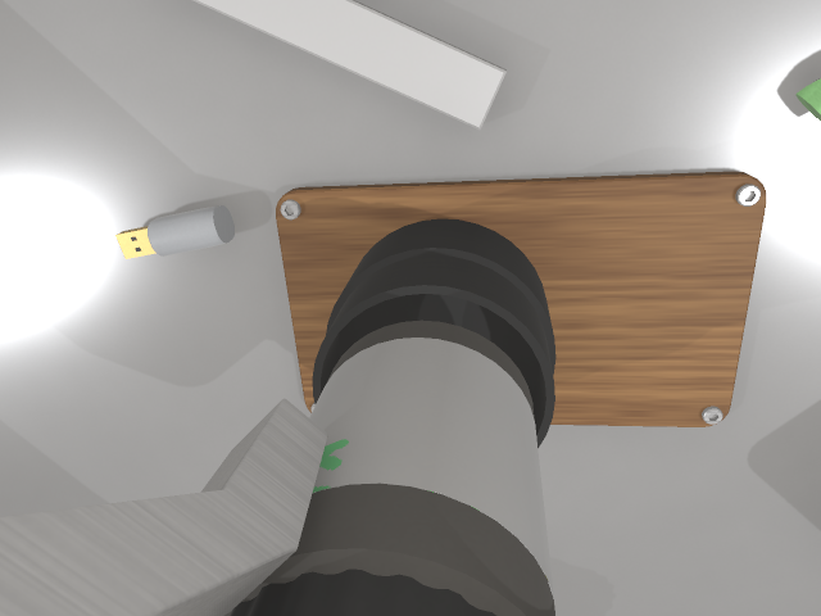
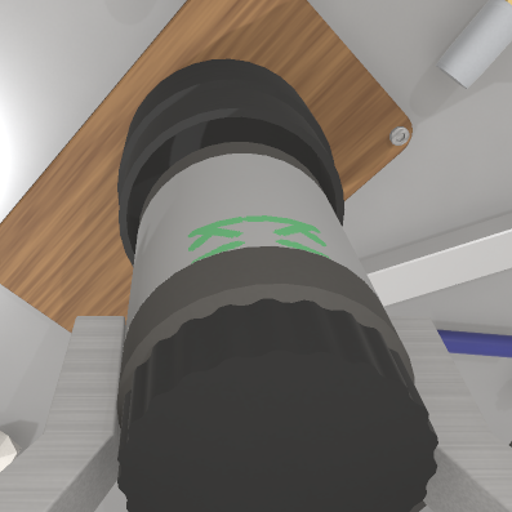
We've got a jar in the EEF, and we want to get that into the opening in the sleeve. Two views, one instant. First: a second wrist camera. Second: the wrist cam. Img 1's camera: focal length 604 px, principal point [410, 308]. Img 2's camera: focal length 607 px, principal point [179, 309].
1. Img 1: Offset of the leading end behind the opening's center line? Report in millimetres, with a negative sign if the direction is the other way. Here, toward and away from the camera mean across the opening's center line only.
-0.3
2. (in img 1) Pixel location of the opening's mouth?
[430, 398]
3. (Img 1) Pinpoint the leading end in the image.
[428, 410]
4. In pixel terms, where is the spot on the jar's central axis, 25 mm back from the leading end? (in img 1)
[415, 481]
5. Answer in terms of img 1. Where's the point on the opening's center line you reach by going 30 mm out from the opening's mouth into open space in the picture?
[416, 480]
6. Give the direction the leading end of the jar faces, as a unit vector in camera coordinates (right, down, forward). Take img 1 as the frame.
[0.12, -0.40, 0.91]
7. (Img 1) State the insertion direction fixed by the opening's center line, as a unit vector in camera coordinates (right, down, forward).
[0.12, -0.41, 0.91]
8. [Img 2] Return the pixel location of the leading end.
[233, 232]
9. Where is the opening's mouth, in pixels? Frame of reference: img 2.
[230, 222]
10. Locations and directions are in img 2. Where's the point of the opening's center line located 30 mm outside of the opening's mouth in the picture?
[240, 280]
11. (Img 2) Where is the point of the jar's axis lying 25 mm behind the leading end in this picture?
[242, 282]
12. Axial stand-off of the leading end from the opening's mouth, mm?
5.8 mm
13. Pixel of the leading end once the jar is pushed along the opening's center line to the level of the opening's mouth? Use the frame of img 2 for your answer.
[232, 223]
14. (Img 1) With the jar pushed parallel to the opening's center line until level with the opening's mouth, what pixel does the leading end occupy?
[430, 397]
